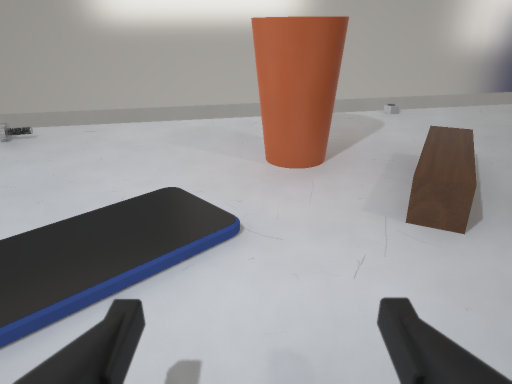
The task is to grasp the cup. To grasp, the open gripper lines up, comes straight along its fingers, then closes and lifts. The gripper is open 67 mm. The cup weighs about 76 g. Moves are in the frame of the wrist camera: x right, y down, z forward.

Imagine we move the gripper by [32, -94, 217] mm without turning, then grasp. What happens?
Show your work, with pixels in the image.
Open fingertips: [255, 122] and [334, 121]
Their height above the table: 33 mm
Way in: clear.
The fingers overlap it by 29 mm from their tips.
Width at the pads: 58 mm
Once gripped, the pads press on it about 5° from head-on.
Weight: about 76 g
Center of mass: [297, 95]
The pads can hold that.
Answer: It's held firmly, and lifts cleanly.

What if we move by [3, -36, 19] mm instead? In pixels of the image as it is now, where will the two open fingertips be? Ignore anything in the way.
[170, 186] and [370, 184]

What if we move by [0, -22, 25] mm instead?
[164, 226] and [355, 225]

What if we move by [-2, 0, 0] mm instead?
[138, 312] and [372, 311]

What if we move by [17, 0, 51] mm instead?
[219, 273] and [379, 273]

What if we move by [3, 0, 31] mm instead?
[177, 285] and [359, 284]

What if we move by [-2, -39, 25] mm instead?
[159, 180] and [349, 178]

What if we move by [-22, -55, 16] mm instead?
[92, 128] and [296, 126]
